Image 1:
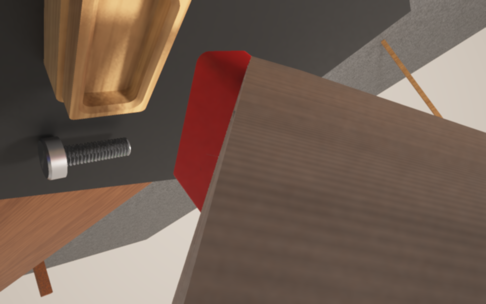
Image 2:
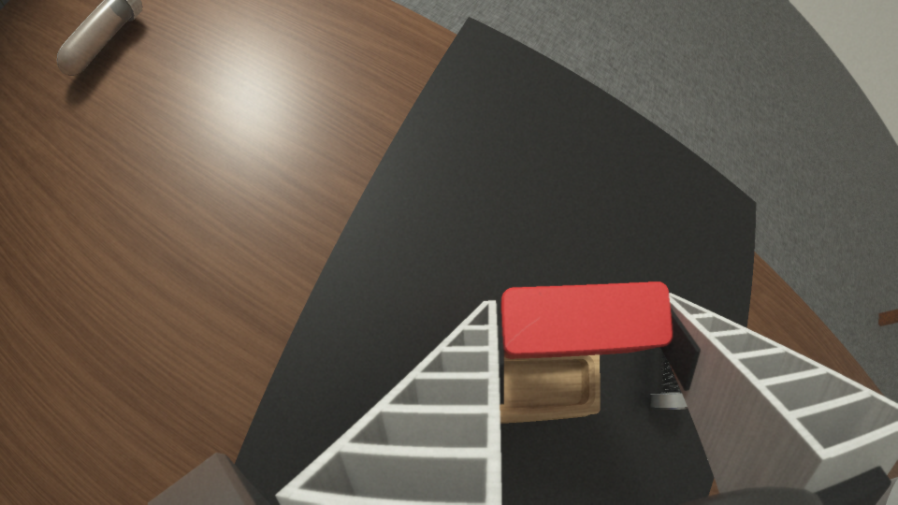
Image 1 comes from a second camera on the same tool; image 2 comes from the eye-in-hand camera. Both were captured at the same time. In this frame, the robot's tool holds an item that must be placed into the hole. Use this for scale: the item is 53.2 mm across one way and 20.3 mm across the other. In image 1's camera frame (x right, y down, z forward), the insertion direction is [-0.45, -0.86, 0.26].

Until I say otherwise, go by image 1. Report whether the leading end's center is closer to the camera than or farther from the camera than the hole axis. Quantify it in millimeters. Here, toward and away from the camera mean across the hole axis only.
Farther, 11.7 mm
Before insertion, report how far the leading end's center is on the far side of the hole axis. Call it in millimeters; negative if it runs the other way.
+11.7
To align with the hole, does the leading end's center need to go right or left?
Left
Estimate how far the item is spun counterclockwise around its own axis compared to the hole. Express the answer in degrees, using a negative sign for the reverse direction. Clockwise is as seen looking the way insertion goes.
+1
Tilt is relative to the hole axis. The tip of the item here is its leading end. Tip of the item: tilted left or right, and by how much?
Left by 11°
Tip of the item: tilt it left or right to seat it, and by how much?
Right by 11°
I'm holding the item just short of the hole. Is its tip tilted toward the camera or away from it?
Away from the camera.
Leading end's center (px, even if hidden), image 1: (207, 119)
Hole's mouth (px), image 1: (124, 62)
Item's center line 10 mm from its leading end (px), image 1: (222, 136)
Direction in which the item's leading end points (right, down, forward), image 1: [-0.59, -0.63, 0.50]
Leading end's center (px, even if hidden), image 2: (570, 329)
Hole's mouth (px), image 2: (539, 384)
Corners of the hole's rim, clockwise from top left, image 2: (479, 360), (591, 358), (591, 404), (479, 411)
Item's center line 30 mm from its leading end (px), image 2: (587, 319)
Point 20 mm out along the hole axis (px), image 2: (562, 385)
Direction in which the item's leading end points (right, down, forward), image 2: [0.10, 0.28, 0.96]
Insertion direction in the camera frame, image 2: [-0.25, 0.26, 0.93]
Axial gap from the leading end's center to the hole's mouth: 26.2 mm
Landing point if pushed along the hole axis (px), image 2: (539, 335)
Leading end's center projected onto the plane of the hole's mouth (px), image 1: (178, 62)
